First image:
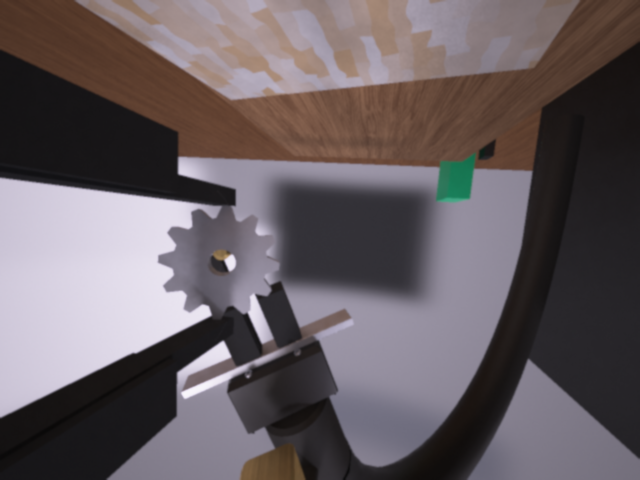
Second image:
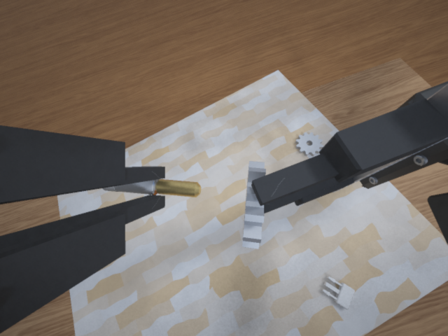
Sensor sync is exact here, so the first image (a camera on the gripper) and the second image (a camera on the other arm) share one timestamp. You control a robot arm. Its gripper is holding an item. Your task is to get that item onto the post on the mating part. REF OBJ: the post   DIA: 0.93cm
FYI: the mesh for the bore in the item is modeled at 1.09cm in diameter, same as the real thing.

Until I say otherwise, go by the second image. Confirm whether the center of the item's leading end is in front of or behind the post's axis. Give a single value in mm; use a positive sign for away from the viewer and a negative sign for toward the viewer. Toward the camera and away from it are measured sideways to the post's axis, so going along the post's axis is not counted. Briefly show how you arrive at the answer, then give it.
Leading end at x=245, y=202, post at x=200, y=190
Gap along the axis ≈ 27.5 mm
Pushed straight on, it lands at x=198, y=197
Its miss has a component of 0.7 px toward the viewer
Scale that way ≈ 0.41 px/mm
Offset = 0.7 / 0.41 = 1.7 mm
=> -1.7
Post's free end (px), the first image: x=221, y=252
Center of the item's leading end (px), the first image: x=224, y=260
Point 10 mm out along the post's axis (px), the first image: x=218, y=254
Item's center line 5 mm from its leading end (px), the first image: x=222, y=261
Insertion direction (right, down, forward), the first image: [-0.22, -0.06, 0.97]
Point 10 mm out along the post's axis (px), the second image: x=216, y=191
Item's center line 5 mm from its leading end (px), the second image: x=254, y=203
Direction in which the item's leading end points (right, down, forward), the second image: [-0.99, -0.08, 0.12]
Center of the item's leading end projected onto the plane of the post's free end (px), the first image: x=230, y=253
